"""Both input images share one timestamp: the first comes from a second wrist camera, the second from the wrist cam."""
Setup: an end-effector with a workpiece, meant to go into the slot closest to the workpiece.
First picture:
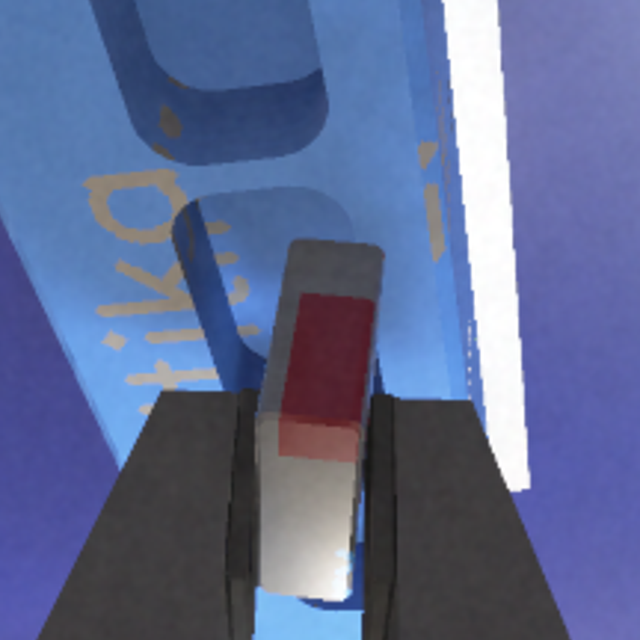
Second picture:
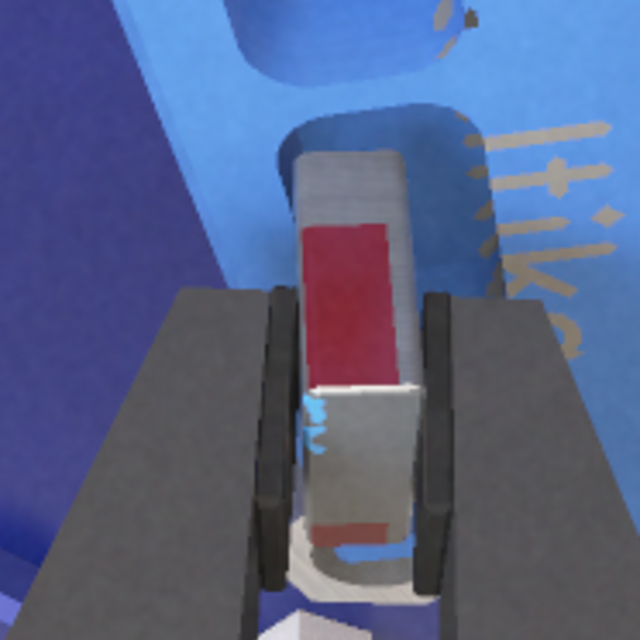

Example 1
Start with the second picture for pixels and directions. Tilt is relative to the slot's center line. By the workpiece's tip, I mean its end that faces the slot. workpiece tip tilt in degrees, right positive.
-3
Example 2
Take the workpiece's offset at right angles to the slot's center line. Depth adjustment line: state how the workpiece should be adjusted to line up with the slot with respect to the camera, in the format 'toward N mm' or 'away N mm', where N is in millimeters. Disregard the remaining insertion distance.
away 1.1 mm
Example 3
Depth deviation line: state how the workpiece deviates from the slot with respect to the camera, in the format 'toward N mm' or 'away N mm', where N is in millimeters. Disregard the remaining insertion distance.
toward 1.1 mm
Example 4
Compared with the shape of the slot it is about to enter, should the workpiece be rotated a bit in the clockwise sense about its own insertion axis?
No
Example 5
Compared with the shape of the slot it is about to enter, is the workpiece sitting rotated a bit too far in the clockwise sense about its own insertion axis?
Yes
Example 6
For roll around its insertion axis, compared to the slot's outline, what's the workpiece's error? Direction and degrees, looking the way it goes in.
Clockwise 11°
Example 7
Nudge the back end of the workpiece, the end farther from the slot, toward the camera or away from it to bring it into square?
Toward the camera
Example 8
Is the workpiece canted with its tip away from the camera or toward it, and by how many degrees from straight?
Tip toward the camera, 2°
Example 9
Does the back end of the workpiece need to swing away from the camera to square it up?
No
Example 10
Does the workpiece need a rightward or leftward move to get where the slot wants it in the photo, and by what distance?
Rightward, 4.7 mm
